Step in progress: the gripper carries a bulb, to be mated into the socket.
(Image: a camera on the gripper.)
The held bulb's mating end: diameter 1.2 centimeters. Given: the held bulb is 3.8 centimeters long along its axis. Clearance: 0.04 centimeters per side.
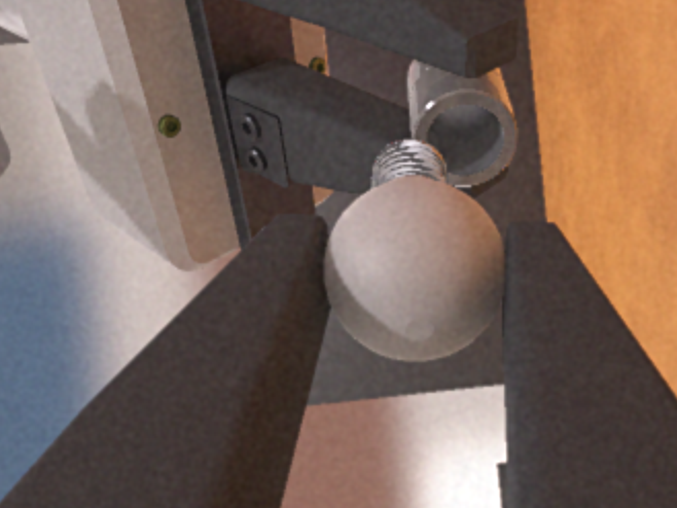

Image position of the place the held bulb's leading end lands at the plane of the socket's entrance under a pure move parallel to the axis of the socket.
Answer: (408, 153)
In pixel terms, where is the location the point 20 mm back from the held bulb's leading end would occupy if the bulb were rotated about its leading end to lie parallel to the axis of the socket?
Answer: (414, 245)
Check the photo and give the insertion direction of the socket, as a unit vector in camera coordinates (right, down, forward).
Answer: [-0.08, -0.65, 0.75]
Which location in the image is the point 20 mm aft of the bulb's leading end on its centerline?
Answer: (414, 243)
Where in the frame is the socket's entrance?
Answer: (465, 141)
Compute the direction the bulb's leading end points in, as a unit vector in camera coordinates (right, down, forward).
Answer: [-0.08, -0.63, 0.77]
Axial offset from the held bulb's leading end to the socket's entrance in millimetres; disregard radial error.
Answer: 5.7 mm
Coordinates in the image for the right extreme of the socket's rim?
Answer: (504, 136)
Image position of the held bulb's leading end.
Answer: (409, 171)
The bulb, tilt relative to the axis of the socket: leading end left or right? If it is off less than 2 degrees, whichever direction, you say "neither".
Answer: neither
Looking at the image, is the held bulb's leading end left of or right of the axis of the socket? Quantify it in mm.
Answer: 9.5 mm left
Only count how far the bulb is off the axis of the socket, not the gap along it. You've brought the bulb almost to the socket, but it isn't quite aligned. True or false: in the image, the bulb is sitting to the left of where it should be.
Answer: True
